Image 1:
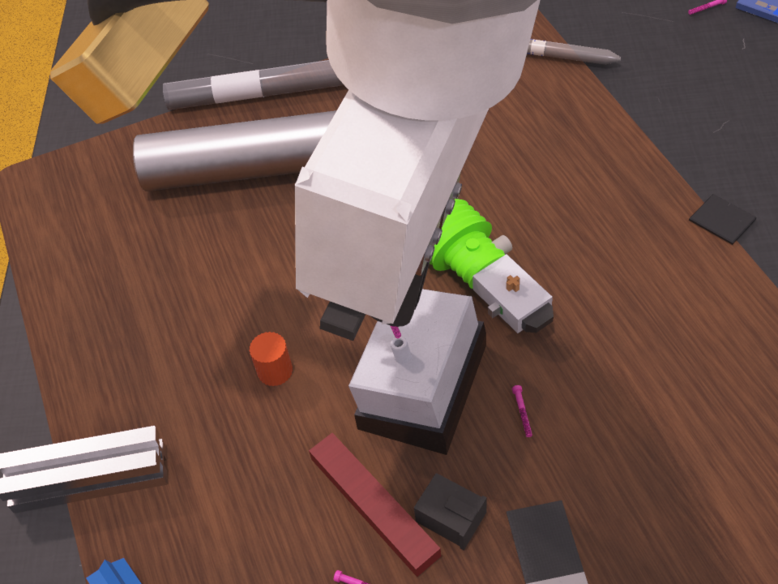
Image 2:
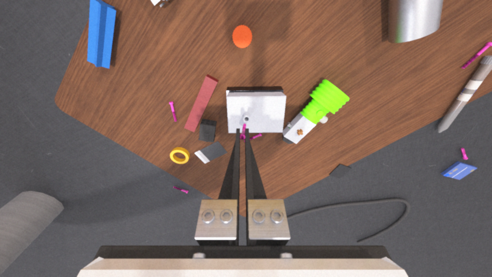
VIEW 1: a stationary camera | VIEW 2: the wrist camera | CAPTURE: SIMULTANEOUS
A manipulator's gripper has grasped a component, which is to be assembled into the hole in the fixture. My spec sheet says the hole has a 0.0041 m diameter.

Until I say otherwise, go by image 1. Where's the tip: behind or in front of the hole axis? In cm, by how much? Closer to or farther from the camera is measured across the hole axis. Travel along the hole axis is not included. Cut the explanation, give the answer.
0.3 cm in front
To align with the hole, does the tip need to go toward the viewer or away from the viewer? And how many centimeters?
0.3 cm away
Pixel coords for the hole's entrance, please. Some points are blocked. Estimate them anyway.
[398, 342]
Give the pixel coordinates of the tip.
[398, 335]
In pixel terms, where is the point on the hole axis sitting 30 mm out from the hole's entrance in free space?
[383, 300]
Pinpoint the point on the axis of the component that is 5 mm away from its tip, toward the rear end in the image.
[395, 329]
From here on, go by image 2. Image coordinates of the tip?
[244, 124]
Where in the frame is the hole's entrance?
[246, 119]
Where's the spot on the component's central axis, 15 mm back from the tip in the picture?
[243, 131]
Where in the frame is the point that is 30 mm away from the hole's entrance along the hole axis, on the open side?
[247, 132]
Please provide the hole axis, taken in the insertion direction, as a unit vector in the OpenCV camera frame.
[0.00, -0.42, 0.91]
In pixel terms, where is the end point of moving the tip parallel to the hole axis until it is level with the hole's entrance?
[244, 121]
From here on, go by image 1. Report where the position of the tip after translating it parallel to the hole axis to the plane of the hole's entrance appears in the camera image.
[402, 347]
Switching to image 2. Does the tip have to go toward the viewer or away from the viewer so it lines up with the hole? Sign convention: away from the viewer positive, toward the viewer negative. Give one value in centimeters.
-0.2
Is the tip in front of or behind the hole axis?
Behind
